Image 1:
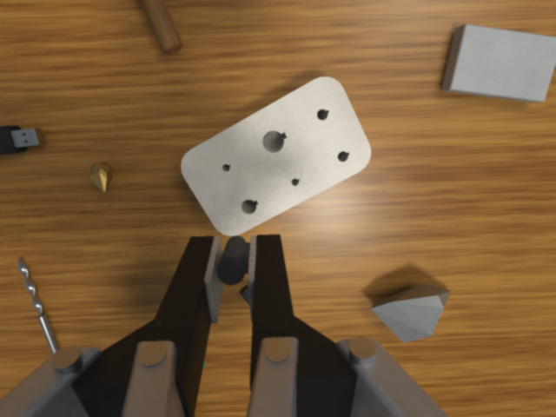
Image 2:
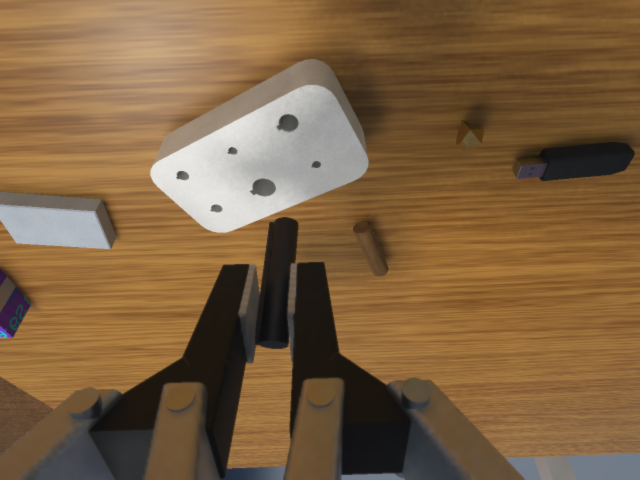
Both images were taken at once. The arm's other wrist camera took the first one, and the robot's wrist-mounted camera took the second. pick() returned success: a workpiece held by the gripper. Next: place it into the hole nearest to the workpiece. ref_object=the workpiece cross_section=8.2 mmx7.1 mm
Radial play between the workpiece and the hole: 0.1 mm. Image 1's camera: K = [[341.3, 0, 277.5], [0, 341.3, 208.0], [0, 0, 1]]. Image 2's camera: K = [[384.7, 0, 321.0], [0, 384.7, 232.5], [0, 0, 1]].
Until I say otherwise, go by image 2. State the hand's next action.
Swing the workpiece's tail end 3° right and 11° closer to the camera, pivoting on its tip. Turn it 27° counterclockwise, as seen from its tail end. Move the workpiece 1 mm left. Then slide it straight in.
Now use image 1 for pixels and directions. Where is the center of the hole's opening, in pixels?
[248, 206]
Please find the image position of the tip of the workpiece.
[236, 245]
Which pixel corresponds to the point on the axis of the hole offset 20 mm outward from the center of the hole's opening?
[245, 218]
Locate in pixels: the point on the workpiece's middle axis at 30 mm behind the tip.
[232, 267]
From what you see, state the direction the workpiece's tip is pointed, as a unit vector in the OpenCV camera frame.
[-0.08, -0.08, 0.99]
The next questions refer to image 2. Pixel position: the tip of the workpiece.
[286, 224]
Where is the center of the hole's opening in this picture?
[288, 123]
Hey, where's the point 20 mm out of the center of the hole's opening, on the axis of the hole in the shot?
[286, 155]
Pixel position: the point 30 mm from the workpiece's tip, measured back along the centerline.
[275, 327]
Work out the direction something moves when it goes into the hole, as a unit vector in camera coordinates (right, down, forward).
[-0.03, -0.74, 0.67]
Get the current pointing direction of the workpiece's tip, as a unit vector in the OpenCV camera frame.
[0.04, -0.85, 0.52]
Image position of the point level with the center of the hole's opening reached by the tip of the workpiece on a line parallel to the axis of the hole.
[291, 122]
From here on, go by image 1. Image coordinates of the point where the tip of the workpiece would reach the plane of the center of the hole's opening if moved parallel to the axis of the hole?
[247, 207]
